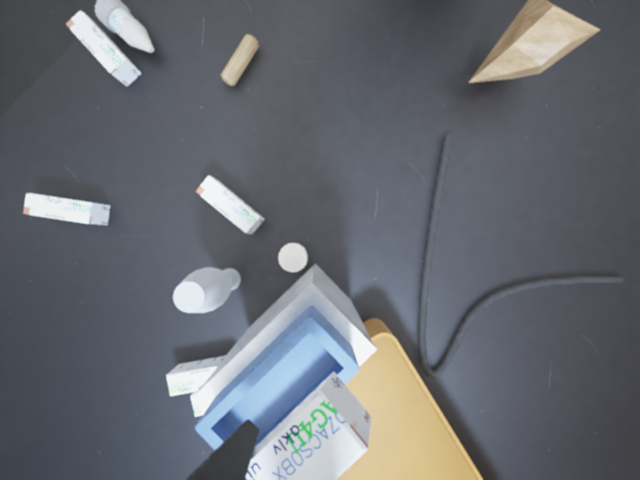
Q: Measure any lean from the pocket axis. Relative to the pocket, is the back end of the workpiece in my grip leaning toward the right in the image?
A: No
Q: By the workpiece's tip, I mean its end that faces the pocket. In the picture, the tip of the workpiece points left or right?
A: right
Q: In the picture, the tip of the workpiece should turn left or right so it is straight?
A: left
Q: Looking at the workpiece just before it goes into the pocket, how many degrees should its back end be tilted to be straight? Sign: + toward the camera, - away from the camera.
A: -9°
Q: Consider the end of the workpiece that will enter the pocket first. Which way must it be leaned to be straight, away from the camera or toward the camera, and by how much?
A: Toward the camera, 9°
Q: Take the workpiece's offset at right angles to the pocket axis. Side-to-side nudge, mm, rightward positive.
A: -8.9 mm
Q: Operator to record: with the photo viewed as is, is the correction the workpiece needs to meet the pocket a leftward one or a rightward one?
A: Leftward
